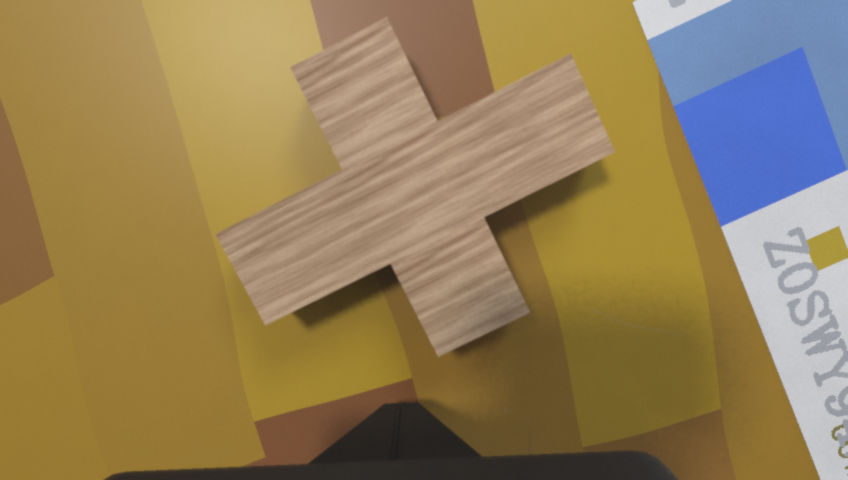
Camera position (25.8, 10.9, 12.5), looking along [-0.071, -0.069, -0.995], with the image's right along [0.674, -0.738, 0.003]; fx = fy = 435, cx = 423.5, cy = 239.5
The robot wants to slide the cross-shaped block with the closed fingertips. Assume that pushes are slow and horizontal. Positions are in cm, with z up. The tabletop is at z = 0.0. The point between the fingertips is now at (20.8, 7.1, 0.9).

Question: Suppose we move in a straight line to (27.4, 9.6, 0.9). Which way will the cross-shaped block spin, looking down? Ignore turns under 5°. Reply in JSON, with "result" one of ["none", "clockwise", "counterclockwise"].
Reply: {"result": "counterclockwise"}

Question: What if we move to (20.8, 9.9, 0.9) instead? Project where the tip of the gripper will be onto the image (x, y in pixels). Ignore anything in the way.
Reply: (327, 355)

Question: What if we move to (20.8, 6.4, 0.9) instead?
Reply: (419, 435)

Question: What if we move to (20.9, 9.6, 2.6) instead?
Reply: (322, 385)

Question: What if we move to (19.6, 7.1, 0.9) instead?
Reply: (373, 451)

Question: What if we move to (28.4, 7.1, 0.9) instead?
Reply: (593, 220)
